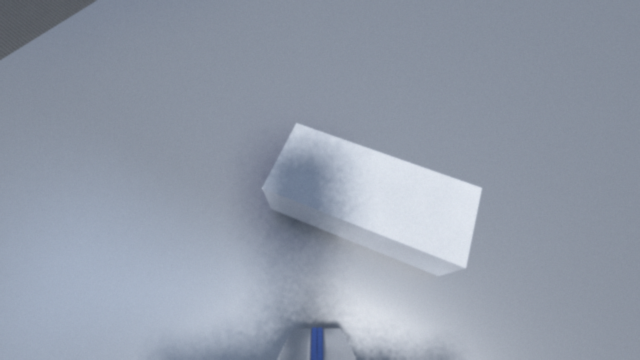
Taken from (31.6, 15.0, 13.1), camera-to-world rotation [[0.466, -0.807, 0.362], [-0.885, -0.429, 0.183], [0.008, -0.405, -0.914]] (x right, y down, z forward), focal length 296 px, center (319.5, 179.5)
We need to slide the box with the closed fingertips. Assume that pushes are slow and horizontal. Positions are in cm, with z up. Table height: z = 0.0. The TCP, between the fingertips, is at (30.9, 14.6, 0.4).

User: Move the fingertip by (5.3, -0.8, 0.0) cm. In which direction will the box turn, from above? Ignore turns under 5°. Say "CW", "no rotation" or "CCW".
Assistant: CCW

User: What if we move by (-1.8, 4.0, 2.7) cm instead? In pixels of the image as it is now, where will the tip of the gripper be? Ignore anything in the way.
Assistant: (169, 332)
